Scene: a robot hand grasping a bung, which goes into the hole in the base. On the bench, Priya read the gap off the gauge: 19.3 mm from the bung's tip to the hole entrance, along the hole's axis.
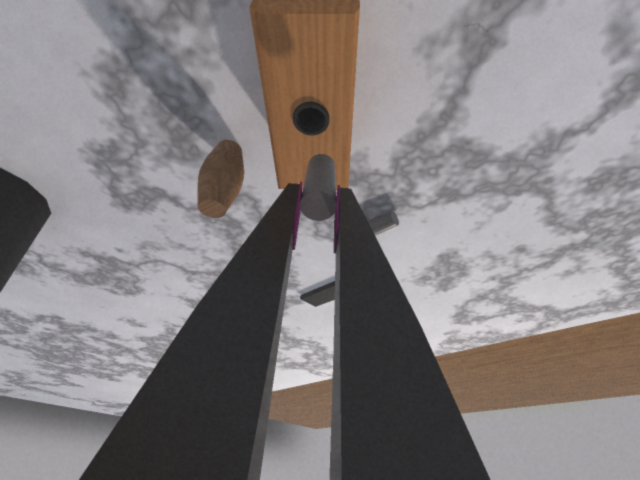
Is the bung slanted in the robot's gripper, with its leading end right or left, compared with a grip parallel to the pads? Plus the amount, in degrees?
0 deg
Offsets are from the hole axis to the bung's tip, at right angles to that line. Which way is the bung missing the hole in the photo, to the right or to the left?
It's missing it to the right.
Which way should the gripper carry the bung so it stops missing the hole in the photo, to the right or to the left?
It should carry it to the left.
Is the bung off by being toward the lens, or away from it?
Away from the lens, 6.7 mm.
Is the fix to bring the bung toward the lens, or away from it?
Toward the lens, 6.7 mm.
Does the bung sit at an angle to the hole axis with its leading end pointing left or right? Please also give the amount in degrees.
1 deg right
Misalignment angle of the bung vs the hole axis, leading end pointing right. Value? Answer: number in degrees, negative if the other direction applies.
+1
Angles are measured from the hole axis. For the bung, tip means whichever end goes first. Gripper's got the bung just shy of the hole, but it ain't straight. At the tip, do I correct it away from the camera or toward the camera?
Toward
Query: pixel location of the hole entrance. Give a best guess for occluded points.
(310, 120)
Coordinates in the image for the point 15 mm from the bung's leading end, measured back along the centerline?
(319, 187)
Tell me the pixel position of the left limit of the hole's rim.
(296, 119)
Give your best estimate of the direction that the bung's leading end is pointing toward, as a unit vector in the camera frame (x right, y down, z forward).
[0.05, -0.67, 0.74]
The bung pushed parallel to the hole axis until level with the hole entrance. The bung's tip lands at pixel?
(323, 135)
